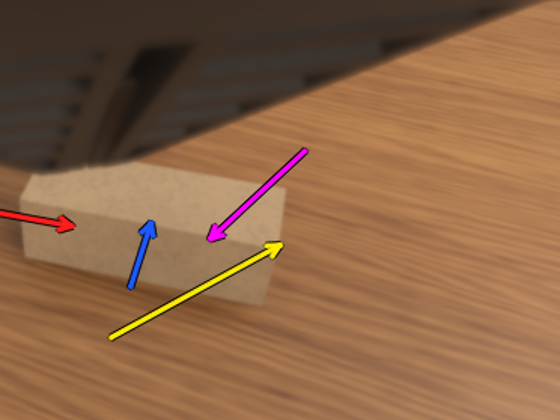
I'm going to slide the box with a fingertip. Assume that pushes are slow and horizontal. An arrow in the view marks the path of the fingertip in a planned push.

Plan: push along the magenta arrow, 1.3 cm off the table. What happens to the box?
It slides, and turns clockwise by about 50° (seen from above).
